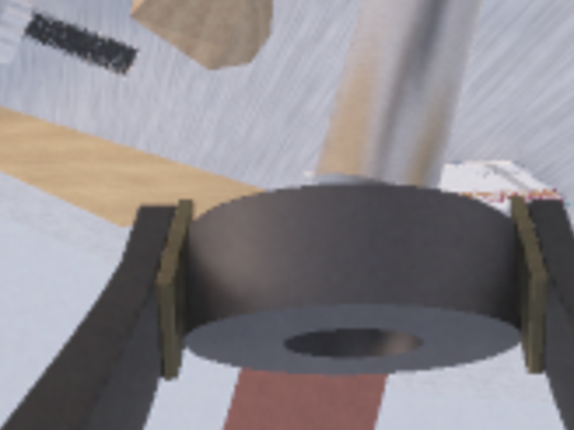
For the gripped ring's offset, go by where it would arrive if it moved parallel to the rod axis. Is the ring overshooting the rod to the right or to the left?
left
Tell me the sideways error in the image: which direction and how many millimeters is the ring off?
Left, 1.4 mm
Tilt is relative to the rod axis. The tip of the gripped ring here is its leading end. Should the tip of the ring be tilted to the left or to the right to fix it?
The tip should be tilted to the right.
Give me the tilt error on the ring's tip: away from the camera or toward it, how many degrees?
Away from the camera, 2°
